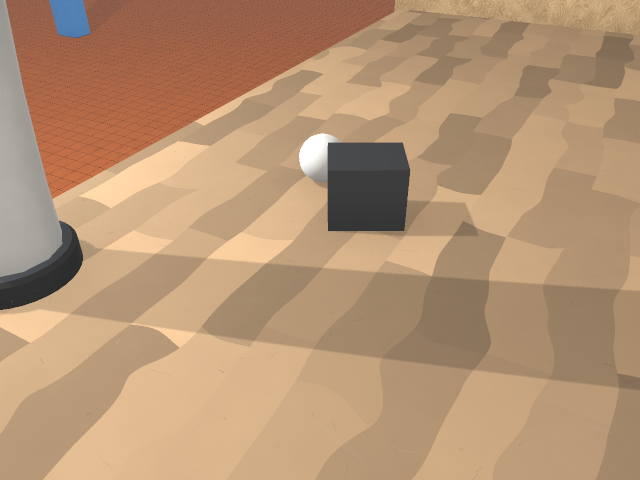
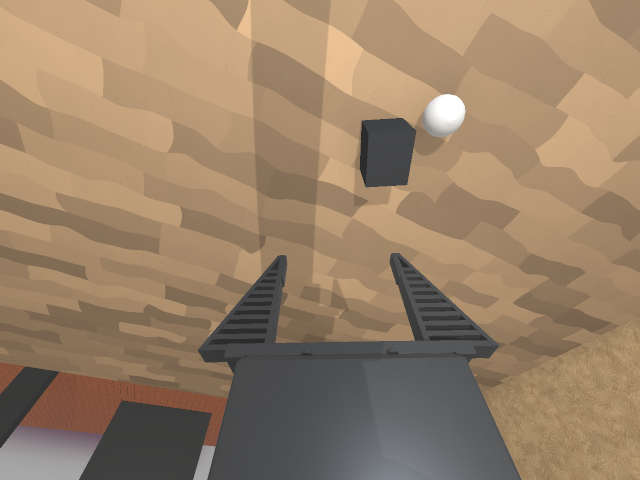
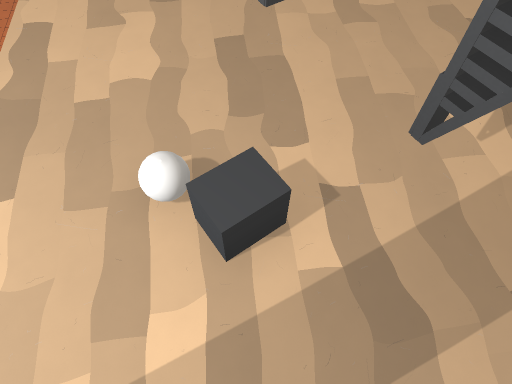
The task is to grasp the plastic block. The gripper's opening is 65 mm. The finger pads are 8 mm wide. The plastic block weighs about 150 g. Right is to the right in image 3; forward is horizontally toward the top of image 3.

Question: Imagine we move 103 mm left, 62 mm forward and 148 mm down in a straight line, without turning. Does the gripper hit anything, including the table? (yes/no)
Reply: no
